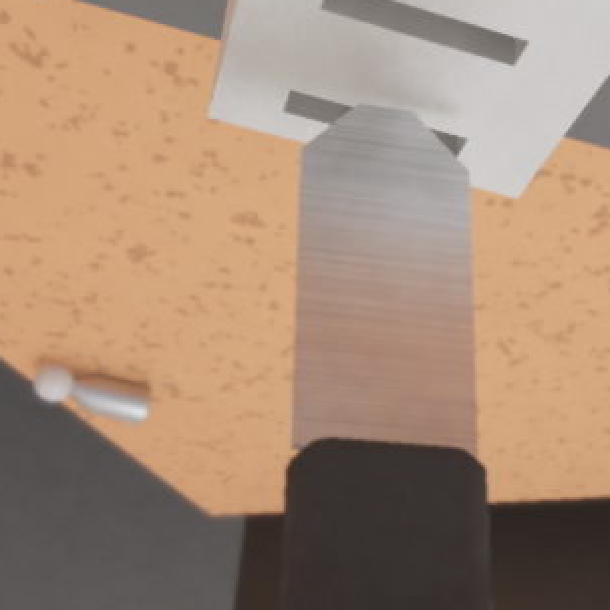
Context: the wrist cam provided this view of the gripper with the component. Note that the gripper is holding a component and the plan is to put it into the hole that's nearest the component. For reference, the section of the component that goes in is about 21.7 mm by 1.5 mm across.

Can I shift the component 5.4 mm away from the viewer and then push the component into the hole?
Not yet. Tilt the component's rear end 4.4 deg to the left and 3.9 deg toward the viewer, pivoting on its tip. Twist it 4.1 deg clockwise, as seen from its rear end. Then make that move, and slide it straight in.
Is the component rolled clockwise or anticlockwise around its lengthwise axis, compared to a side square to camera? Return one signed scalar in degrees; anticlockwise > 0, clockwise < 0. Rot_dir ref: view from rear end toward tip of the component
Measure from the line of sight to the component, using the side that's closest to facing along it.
-13.5
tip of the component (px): [385, 109]
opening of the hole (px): [376, 125]
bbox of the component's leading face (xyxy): [357, 103, 413, 115]
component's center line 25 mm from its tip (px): [385, 282]
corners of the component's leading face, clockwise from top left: [358, 103], [413, 112], [411, 115], [357, 107]
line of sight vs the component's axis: 53.8 deg
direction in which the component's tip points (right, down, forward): [0.00, -0.94, 0.35]
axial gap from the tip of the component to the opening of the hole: 1.8 mm
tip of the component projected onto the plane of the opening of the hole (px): [386, 98]
